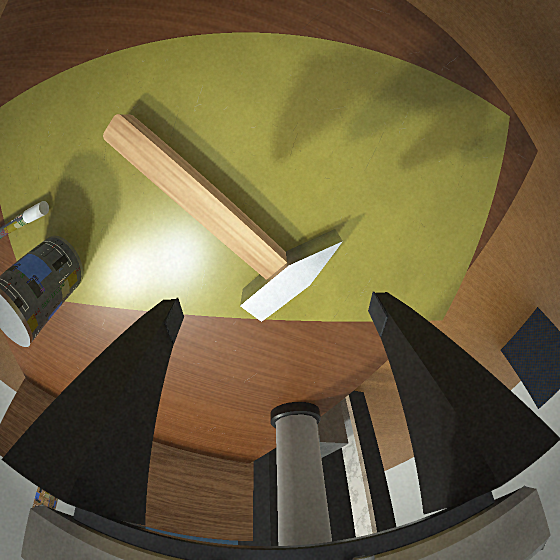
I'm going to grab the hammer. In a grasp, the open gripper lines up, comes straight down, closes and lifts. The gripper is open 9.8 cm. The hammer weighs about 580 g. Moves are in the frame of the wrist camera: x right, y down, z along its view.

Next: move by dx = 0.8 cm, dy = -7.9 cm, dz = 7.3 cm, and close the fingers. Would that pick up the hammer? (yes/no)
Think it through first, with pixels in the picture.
Open fingertips: (227, 200) and (345, 198)
Their height above the table: 0.9 cm
Way in: a finger hits the hammer at (224, 205).
Answer: no

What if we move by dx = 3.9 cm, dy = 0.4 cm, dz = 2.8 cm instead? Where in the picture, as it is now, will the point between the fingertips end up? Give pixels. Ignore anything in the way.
(339, 306)

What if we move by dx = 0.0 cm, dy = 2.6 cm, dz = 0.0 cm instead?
(276, 356)

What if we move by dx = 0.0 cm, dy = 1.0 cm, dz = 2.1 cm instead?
(276, 317)

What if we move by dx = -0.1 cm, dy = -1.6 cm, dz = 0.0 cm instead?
(274, 273)

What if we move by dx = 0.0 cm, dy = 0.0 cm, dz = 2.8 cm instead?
(276, 300)

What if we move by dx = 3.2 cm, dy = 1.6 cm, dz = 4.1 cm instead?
(323, 322)

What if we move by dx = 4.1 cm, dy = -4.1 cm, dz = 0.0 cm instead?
(355, 225)

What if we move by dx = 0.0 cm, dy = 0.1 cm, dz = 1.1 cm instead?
(276, 304)
